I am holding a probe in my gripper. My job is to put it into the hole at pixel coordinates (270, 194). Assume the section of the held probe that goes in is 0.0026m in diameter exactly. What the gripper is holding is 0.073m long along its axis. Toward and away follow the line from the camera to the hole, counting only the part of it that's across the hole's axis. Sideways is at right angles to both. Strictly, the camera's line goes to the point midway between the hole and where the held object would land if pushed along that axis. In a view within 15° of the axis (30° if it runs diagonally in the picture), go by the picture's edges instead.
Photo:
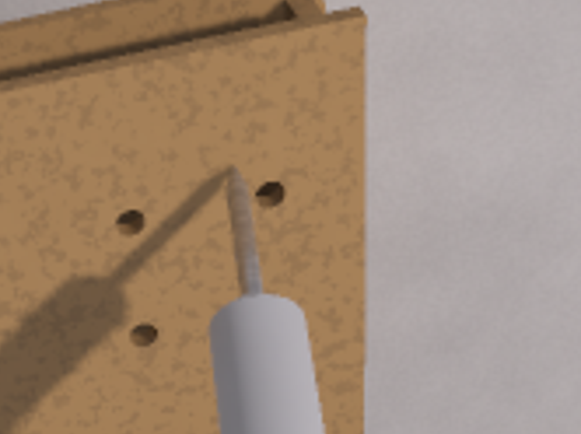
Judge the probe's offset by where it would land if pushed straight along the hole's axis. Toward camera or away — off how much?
6 mm toward the camera.
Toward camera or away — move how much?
6 mm away from the camera.
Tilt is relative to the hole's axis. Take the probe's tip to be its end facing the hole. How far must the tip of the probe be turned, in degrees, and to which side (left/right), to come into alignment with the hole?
13 degrees, left
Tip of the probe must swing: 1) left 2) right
1
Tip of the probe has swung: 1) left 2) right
2
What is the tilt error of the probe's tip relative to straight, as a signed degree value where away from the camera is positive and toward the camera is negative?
-10°
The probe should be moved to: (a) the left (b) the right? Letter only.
b
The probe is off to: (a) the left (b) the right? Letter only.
a
